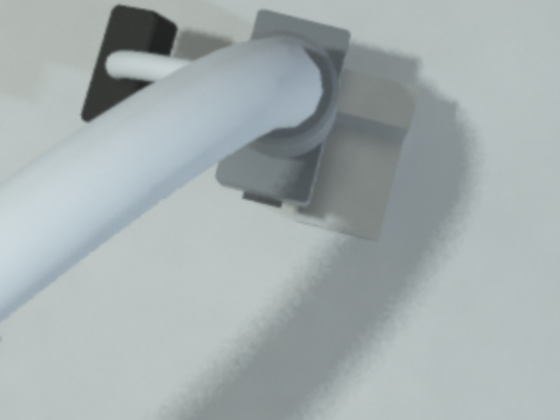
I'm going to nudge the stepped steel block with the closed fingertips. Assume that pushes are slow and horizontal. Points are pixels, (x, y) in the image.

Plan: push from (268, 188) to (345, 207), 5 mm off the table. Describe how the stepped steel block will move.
It slides, and turns counterclockwise by about 30° (seen from above).
